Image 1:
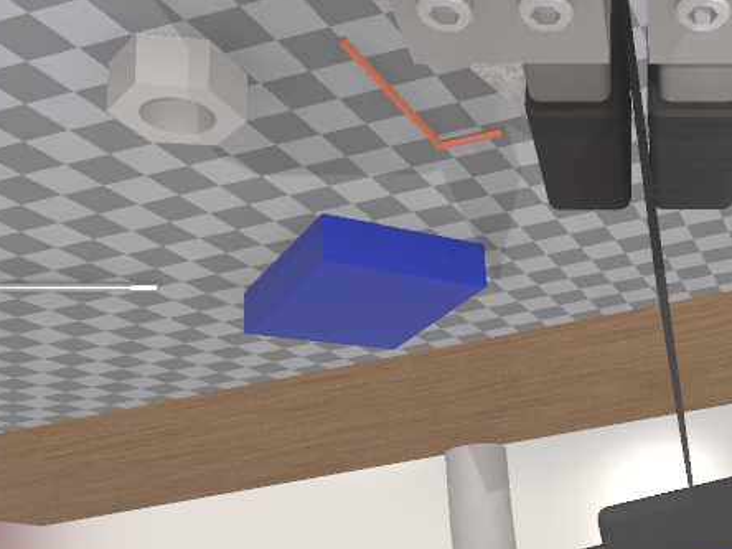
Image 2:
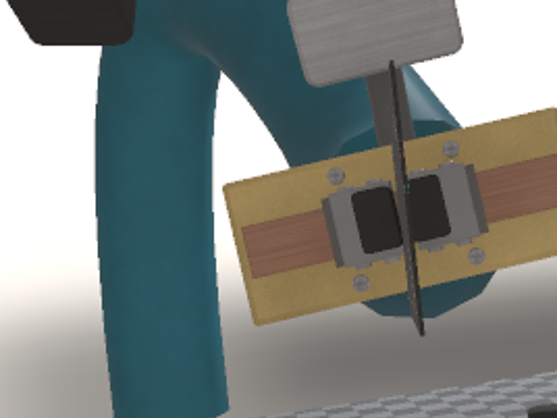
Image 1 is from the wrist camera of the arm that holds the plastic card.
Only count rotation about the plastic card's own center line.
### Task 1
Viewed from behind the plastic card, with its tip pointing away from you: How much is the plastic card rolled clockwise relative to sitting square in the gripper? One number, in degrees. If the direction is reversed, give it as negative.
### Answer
-7
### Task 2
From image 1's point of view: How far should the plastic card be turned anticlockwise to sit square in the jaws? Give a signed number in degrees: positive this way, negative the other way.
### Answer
-7
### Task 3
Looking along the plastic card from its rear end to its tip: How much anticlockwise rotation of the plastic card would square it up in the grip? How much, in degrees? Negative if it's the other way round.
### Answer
-7
